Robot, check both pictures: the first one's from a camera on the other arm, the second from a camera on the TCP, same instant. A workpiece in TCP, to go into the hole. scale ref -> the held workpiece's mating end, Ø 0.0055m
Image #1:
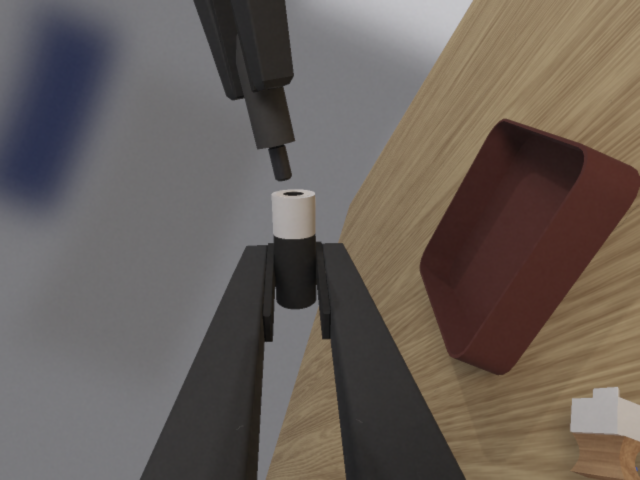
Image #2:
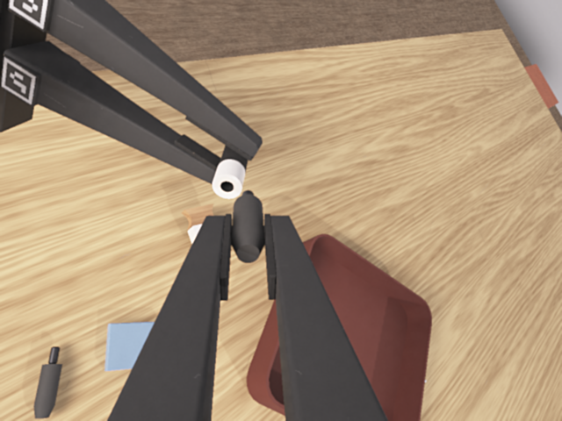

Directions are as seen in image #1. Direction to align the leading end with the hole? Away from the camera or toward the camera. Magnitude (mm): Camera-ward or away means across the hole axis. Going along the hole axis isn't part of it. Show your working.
Image #1: leading end at (284, 179), hole at (293, 193)
Image #2: leading end at (248, 194), hole at (227, 186)
Let g be the gap along the axis, d the offset away from image #1's camera, and s the offset to the right in image #1
s ≈ -2.6 mm
In image #1 it looks 4.4 mm out along the axis: 0.98 g + 0.21 d = 4.4
In image #2 it looks 9.6 mm across the axis (right is positive): 0.98 d - 0.2 s = 9.6
Solving: g = 2.5 mm, d = 9.3 mm
Final answer: 9.3 mm toward

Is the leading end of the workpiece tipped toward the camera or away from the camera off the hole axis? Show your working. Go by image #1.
If it were straight, the workpiece would be seen about 80° from end-on
It's seen about 82° from end-on
Its rear end leans 82 - 80 = 2° away from the camera, so its leading end points toward the camera
Final answer: Toward

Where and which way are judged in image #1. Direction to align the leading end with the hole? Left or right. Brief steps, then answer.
Leading end at (284, 179), hole at (293, 193)
Gap along the axis ≈ 2.5 mm
Pushed straight in, it lands at (284, 187)
Its miss has a component of 8.6 px left
Scale that way ≈ 3.28 px/mm
Offset = 8.6 / 3.28 = 2.6 mm
Final answer: Right

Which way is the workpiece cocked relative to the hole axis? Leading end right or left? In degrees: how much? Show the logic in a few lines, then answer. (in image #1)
Leading end at (284, 179)
20 mm back along its center line: (269, 115)
If it were straight, that would be at (281, 113)
The difference has a component of 12.8 px left
At about 3.35 px/mm, that's 12.8 / 3.35 = 3.8 mm
Its rear end leans asin(3.8 / 20) = 11° that way, so its leading end points right
Final answer: 11° right
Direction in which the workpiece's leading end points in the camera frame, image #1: [0.20, 0.94, 0.29]
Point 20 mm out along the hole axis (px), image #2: (219, 215)
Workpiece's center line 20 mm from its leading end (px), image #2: (248, 218)
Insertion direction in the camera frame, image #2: [0.05, -0.62, 0.78]
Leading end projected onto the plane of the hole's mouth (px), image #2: (248, 191)
